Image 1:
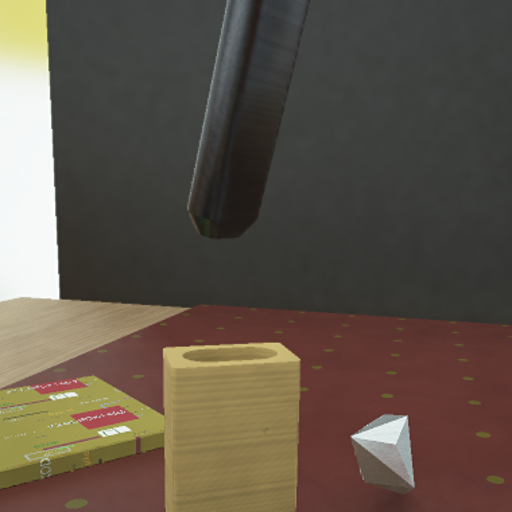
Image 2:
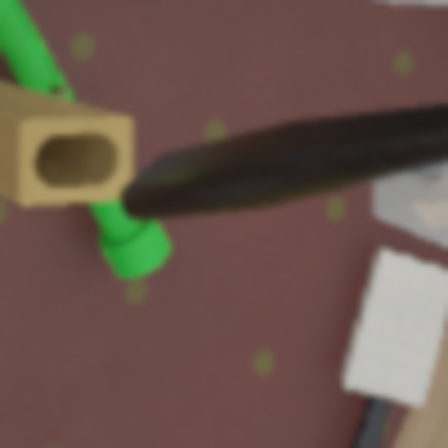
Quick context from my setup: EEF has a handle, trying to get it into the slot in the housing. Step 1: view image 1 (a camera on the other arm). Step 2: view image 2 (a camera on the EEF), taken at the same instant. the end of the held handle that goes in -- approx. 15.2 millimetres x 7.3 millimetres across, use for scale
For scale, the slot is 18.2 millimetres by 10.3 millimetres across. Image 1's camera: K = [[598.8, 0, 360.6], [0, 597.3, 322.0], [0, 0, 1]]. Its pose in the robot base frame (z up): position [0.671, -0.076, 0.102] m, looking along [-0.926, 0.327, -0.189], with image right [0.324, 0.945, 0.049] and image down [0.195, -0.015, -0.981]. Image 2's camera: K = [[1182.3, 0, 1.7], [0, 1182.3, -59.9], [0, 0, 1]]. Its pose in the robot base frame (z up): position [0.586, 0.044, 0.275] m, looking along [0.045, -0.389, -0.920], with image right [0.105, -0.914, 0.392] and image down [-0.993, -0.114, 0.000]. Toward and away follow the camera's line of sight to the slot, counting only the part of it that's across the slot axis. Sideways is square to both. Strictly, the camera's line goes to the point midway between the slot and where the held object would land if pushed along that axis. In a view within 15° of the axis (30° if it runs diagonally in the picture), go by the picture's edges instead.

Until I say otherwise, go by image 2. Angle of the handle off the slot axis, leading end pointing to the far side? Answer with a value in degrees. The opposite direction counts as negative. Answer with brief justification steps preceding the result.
Leading end at [148, 187]
50 mm back along its center line: [281, 163]
If it were straight, that would be at [334, 258]
The difference has a component of 69.3 px to the near side
At about 6.03 px/mm, that's 69.3 / 6.03 = 11.5 mm
Its rear end leans asin(11.5 / 50) = 13° that way, so its leading end points to the far side
=> +13

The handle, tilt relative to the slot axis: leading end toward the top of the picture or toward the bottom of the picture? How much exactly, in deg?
down, 11°

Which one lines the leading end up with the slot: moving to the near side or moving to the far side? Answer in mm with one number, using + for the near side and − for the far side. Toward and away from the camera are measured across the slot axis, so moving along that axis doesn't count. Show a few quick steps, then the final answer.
Image 2: leading end at [148, 187], slot at [77, 160]
Image 1: leading end at [219, 234], slot at [231, 354]
Let g be the gap along the axis, d the offset away from image 2's camera, and s the offset downward in image 2
s ≈ 0.1 mm
In image 2 it looks 13.1 mm out along the axis: 0.48 g + 0.88 d = 13.1
In image 1 it looks 22.5 mm out along the axis: 0.97 g + 0.04 d + 0.24 s = 22.5
Solving: g = 23.1 mm, d = 2.3 mm
=> +2.3

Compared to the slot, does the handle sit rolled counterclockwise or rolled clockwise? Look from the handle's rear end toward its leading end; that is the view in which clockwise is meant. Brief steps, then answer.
Across its leading end, its midline runs from [140, 177] to [155, 198]
Matched to the slot, that would run from [146, 175] to [149, 200]
So it's rolled about 34° counterclockwise
=> counterclockwise
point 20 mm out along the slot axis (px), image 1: [231, 251]
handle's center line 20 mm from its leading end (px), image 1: [242, 127]
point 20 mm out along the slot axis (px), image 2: [128, 179]
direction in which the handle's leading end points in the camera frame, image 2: [-0.24, 0.26, 0.93]
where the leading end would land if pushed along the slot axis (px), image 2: [87, 164]
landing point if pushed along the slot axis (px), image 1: [218, 353]

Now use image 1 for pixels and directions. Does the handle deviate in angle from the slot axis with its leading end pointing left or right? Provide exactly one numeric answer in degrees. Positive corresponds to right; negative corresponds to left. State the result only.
-11

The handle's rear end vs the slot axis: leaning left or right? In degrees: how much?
right, 11°
